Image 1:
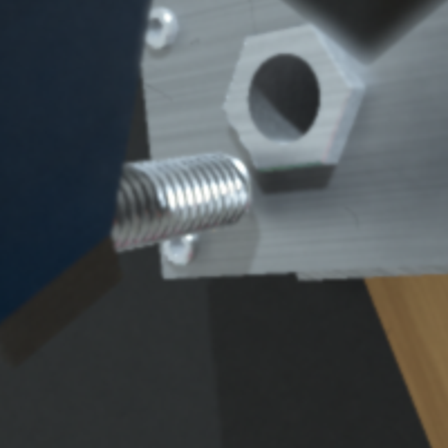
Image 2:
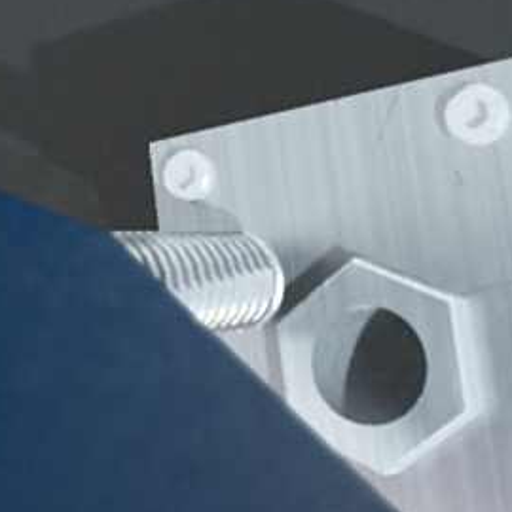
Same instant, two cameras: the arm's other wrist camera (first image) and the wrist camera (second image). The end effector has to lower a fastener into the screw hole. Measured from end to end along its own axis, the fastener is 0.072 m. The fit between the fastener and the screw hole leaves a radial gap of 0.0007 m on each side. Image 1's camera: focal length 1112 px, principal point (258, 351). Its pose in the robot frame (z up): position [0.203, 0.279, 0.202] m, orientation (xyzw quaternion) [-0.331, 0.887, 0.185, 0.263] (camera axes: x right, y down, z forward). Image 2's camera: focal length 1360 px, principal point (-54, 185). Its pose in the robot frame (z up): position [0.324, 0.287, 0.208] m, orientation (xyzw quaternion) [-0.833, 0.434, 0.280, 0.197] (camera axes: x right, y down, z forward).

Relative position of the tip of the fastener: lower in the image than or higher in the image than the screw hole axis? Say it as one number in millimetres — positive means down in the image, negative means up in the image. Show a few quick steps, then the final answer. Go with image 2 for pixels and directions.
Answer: Tip at (240, 280), screw hole at (367, 365)
Gap along the axis ≈ 2.7 mm
Pushed straight in, it lands at (251, 281)
Its miss has a component of 81.1 px up in the image
Scale that way ≈ 8.74 px/mm
Offset = 81.1 / 8.74 = 9.3 mm
Final answer: -9.3
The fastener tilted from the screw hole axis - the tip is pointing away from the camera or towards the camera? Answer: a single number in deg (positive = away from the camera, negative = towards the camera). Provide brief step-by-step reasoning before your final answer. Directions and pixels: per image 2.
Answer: Tip at (240, 280)
10 mm back along its center line: (194, 283)
If it were straight, that would be at (198, 277)
The difference has a component of 4.3 px away from the camera
At about 7.94 px/mm, that's 4.3 / 7.94 = 0.5 mm
Its back end leans asin(0.5 / 10) = 3° that way, so its tip points towards the camera
Final answer: -3
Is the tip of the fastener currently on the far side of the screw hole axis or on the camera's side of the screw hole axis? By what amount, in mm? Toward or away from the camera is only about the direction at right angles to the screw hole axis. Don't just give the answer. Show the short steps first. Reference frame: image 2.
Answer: Image 2: tip at (240, 280), screw hole at (367, 365)
Image 1: tip at (222, 190), screw hole at (283, 98)
Let g be the gap along the axis, d the offset away from image 2's camera, and s the offset downward in image 2
s ≈ -9.3 mm
In image 2 it looks 13.5 mm out along the axis: 0.38 g + 0.92 d + 0.07 s = 13.5
In image 1 it looks 8.8 mm out along the axis: 0.57 g - 0.02 d - 0.82 s = 8.8
Solving: g = 2.6 mm, d = 14.3 mm
Final answer: Far side, 14.3 mm
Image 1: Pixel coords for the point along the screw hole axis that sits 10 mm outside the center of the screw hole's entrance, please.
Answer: (243, 96)
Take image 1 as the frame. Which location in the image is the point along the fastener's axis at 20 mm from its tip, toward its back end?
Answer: (143, 203)
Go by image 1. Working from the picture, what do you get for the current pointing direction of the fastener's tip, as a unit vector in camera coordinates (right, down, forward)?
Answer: [0.54, -0.22, 0.82]
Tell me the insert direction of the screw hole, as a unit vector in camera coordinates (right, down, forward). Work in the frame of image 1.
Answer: [0.59, -0.15, 0.79]
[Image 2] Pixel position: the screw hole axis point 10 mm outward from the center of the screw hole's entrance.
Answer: (329, 366)
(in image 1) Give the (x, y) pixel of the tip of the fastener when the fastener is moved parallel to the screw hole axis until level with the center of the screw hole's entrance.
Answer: (233, 189)
